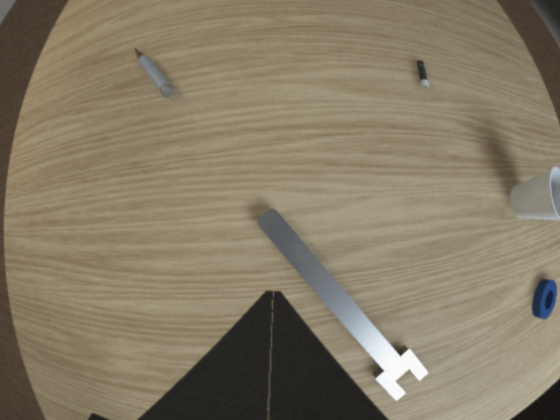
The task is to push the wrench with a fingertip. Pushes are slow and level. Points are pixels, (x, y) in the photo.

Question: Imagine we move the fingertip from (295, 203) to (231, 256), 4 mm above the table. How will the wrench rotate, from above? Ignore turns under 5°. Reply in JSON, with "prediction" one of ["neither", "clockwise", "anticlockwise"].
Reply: {"prediction": "anticlockwise"}

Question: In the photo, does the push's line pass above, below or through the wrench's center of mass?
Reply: Above it

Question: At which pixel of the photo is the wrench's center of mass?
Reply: (356, 323)

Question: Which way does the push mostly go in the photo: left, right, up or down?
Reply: left
